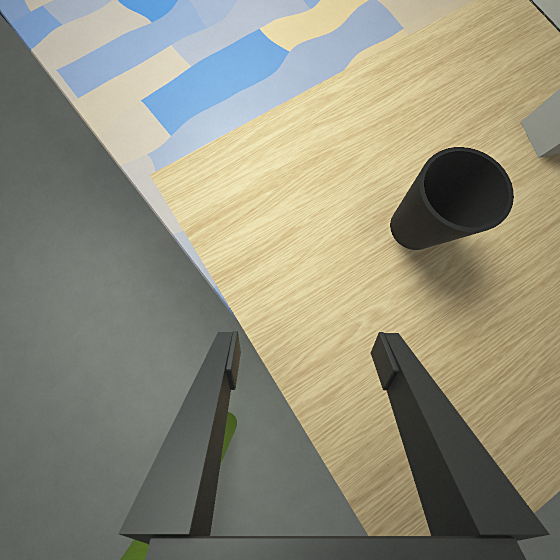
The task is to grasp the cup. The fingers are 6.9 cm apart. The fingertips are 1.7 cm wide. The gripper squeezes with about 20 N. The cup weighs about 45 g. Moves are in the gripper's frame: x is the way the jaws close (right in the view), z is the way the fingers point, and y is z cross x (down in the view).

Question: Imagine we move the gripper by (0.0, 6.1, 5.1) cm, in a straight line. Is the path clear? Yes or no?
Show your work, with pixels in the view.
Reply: Path of the gripper's tip: (306, 342) to (295, 337)
Height above the table: 10.2 cm to 2.2 cm
Nothing is in the way.
Answer: Yes

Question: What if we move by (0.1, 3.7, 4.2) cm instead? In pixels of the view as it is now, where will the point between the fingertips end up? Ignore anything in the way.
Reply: (299, 327)

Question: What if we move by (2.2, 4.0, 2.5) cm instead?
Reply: (330, 347)
